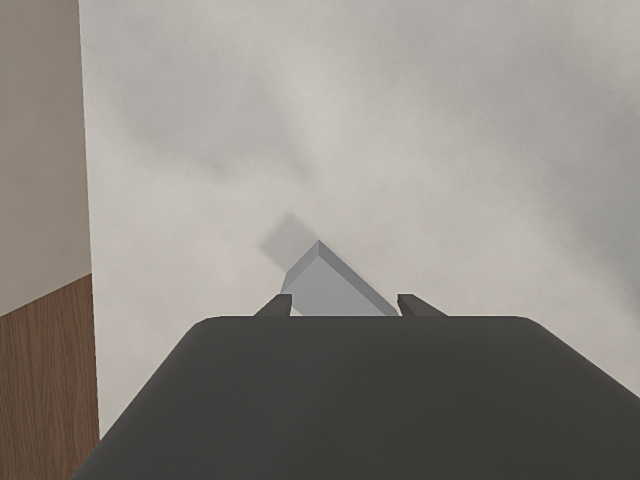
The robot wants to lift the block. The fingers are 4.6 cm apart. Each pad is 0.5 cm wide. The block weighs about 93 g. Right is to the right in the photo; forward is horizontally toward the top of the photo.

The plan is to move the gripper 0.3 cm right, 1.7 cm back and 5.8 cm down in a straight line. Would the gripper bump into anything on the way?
Yes
